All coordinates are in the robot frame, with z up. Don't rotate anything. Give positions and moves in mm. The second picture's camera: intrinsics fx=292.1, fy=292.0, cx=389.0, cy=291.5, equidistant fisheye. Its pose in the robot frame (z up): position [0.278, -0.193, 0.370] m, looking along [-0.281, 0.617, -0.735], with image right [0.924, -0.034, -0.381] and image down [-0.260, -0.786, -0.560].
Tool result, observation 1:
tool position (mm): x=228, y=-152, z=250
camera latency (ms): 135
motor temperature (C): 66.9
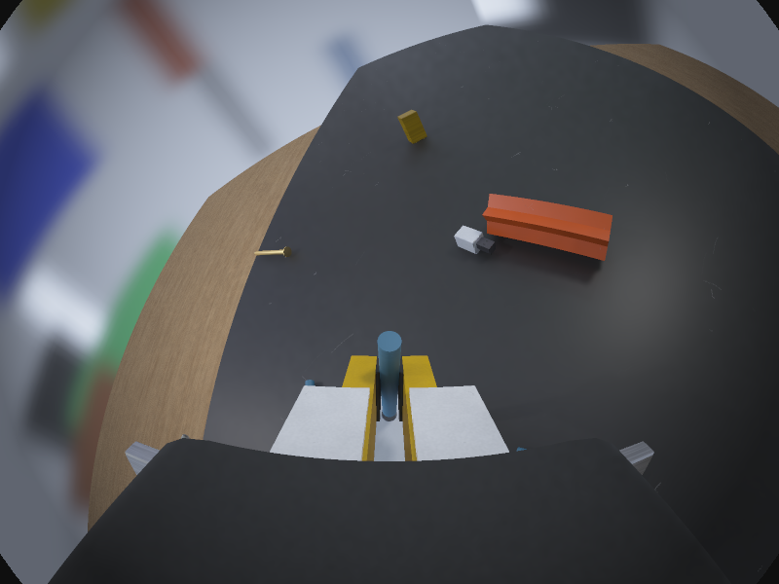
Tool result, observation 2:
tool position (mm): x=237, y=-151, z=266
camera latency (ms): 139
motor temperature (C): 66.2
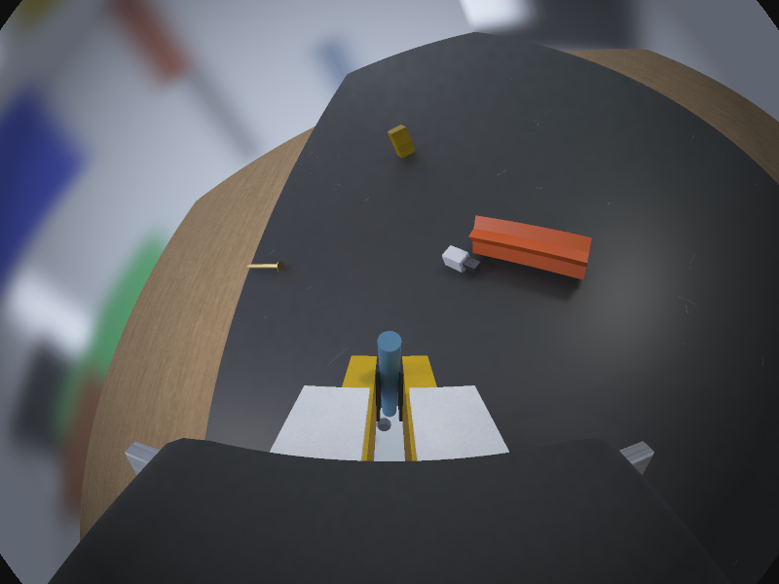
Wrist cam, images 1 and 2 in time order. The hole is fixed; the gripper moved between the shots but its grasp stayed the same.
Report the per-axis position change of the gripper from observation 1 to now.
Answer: x=9, y=1, z=16
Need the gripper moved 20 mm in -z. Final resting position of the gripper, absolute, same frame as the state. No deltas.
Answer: x=237, y=-151, z=246
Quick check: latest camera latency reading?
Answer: 139 ms
